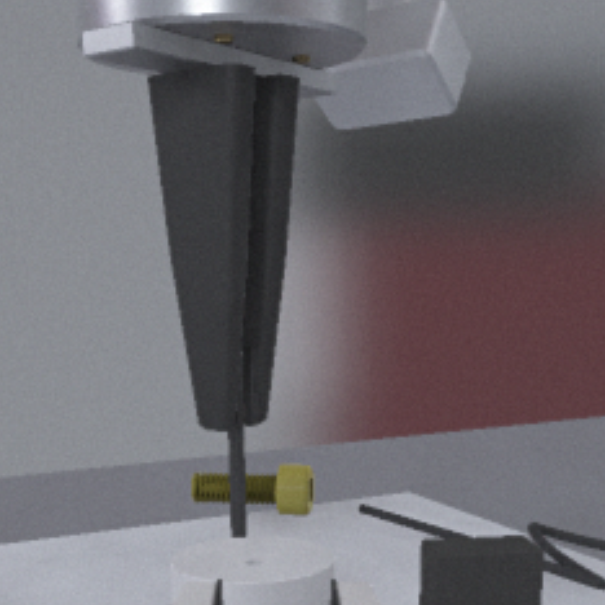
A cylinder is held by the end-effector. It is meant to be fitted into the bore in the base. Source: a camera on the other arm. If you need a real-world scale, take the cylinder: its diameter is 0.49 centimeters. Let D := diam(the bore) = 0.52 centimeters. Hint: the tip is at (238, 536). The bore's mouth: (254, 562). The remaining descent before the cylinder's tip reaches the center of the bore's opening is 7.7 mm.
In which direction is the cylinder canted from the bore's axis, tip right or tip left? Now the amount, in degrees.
0 deg
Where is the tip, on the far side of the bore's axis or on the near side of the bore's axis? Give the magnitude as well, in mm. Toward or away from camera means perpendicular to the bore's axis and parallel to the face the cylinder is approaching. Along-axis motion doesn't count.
Hard to tell from this view: somewhere between 2 mm to the near side and 10 mm to the far side. I'd look again from closer, or from another side.
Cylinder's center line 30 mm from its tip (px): (236, 439)
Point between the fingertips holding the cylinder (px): (233, 426)
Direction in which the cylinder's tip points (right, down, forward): [0.02, 0.96, 0.28]
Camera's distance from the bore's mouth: 30.4 cm
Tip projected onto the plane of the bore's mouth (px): (239, 560)
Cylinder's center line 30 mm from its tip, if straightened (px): (236, 439)
